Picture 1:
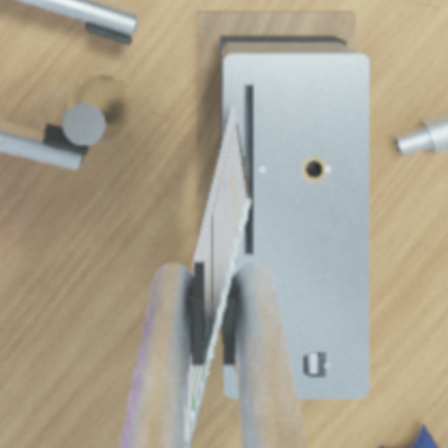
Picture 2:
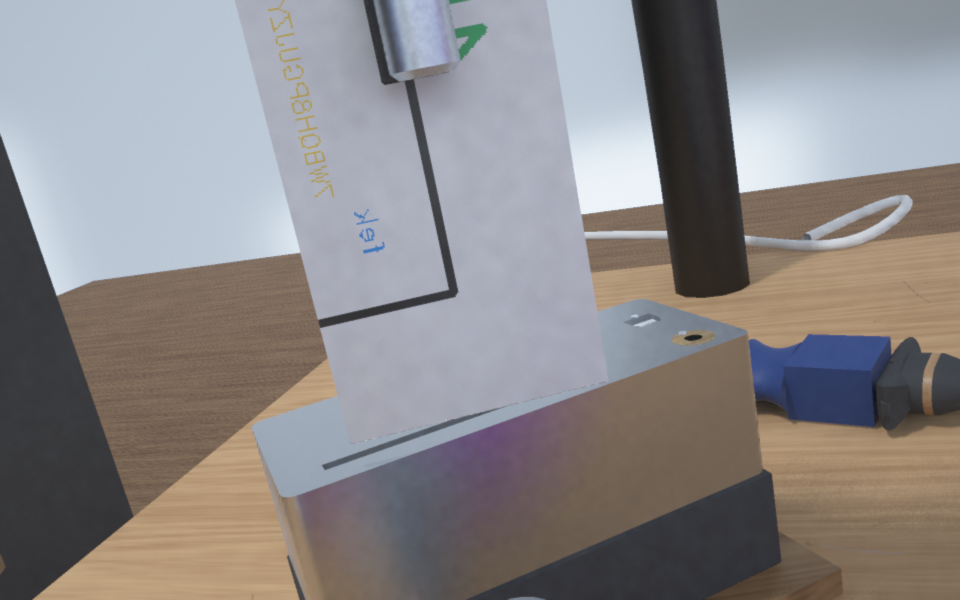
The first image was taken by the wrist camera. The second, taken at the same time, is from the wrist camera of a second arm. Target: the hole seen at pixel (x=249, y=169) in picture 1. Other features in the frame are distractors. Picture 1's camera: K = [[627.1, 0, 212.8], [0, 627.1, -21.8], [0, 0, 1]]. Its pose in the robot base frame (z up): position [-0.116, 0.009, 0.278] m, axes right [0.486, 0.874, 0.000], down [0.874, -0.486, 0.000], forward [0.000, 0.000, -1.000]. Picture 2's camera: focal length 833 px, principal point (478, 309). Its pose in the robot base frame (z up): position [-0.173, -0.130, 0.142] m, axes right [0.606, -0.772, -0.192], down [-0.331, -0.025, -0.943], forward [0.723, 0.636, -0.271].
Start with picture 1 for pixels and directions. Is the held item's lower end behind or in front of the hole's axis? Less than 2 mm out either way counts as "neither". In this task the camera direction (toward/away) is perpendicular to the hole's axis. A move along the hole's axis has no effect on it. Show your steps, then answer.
Picture 1: leading end at (213, 186), hole at (249, 169)
Picture 2: leading end at (481, 411), hole at (448, 423)
Let g be the gap along the axis, d the offset away from picture 1's camera, and s the offset to the right in picture 1
s ≈ -12.1 mm
In picture 1 it looks 3.2 mm out along the axis: 0.3 g + 0.95 d + 0.09 s = 3.2
In picture 2 it looks 0.8 mm out along the axis: 0.92 g + 0.14 d + 0.36 s = 0.8
Solving: g = 5.2 mm, d = 2.9 mm
Answer: behind

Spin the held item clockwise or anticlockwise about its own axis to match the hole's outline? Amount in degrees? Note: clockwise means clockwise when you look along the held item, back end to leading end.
14° anticlockwise

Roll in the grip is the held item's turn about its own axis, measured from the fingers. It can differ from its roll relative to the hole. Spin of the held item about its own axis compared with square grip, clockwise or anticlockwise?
clockwise
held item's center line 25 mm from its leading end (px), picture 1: (213, 216)
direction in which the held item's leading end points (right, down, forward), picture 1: [0.00, 0.00, 1.00]
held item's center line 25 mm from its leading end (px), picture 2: (456, 295)
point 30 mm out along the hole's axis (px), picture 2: (419, 292)
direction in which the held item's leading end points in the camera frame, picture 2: [0.19, 0.94, 0.27]
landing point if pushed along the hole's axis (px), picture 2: (486, 435)
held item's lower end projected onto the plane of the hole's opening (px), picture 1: (213, 181)

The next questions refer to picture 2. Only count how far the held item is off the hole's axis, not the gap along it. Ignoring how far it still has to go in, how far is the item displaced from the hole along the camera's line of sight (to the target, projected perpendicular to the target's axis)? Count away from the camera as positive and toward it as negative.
-10.2 mm
